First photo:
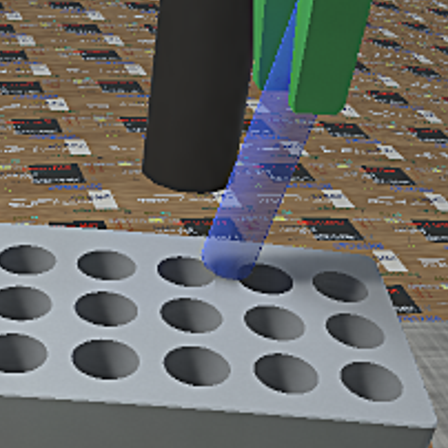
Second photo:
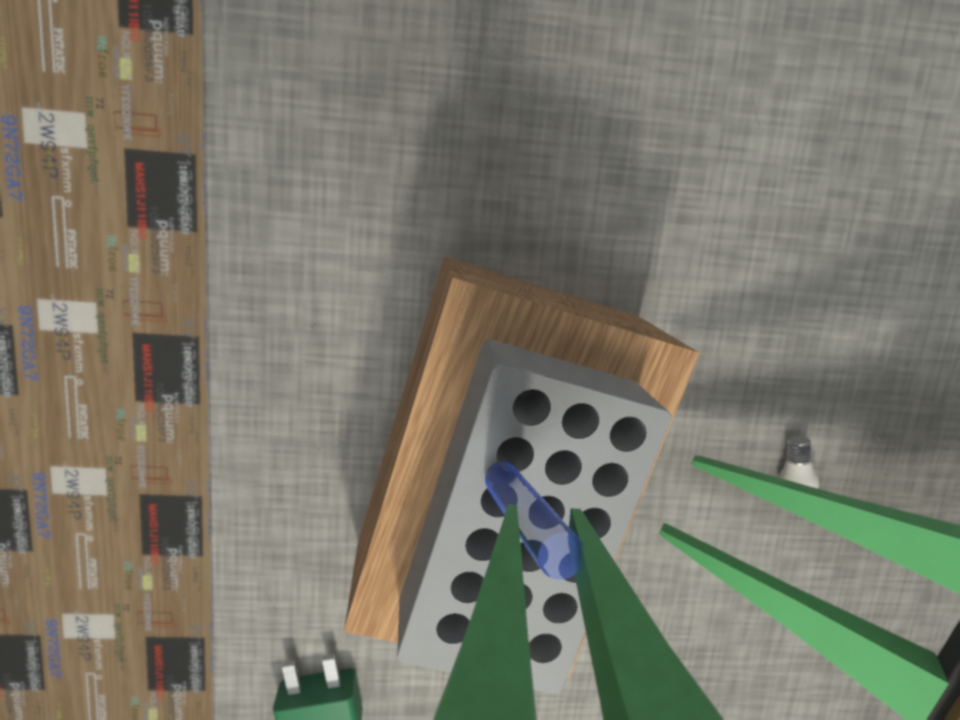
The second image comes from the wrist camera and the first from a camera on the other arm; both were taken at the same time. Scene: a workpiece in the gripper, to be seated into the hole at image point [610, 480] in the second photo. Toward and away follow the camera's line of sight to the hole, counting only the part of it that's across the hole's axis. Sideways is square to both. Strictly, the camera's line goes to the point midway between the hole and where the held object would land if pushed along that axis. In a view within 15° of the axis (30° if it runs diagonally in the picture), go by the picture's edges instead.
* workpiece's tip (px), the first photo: (225, 265)
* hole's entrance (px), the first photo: (286, 373)
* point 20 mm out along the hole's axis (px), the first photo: (306, 291)
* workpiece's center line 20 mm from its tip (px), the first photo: (253, 194)
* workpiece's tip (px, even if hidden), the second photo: (501, 477)
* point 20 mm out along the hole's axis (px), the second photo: (627, 505)
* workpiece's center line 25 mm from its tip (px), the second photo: (518, 499)
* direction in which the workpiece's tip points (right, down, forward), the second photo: [-0.18, -0.10, 0.98]
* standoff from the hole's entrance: 1.1 mm
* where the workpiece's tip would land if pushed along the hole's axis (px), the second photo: (500, 476)
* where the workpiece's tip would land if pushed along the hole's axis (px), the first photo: (224, 269)

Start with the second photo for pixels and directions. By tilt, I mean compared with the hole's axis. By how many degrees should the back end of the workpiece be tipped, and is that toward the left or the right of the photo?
9°, toward the left.

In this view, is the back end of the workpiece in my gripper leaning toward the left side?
No

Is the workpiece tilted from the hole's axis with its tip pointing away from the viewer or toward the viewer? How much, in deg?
6 degrees away

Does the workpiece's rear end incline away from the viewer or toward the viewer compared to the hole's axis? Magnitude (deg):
6 degrees toward

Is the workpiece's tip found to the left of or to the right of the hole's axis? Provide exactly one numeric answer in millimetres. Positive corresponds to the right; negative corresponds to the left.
-35.2

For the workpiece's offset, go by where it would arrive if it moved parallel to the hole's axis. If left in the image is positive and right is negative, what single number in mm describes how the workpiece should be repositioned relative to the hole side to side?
-35.2 mm

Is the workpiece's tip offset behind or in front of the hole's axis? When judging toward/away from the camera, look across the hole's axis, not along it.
in front

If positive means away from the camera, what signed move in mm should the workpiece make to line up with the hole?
+19.8 mm
